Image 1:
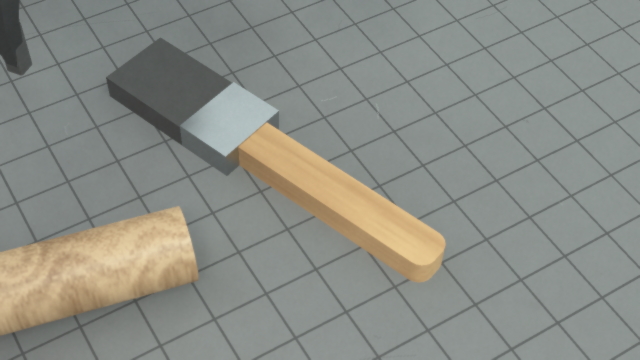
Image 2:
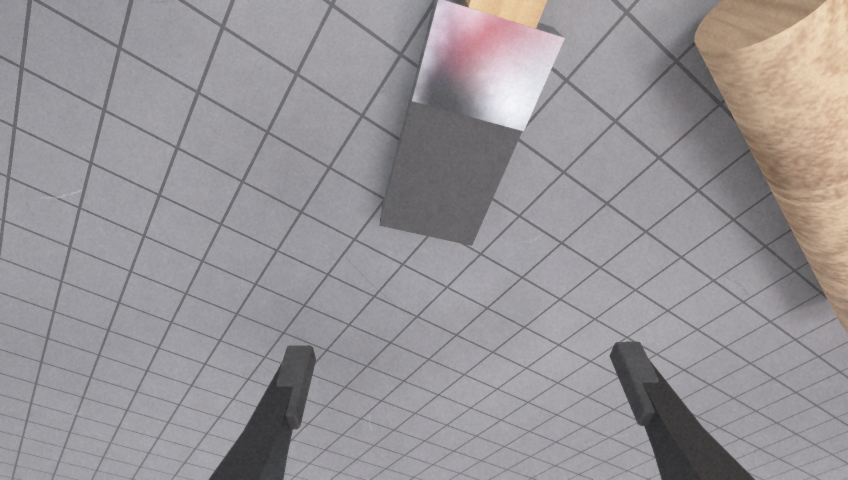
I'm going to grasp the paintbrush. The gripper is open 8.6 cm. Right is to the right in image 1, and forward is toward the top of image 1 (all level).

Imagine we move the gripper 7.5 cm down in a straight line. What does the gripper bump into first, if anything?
The table
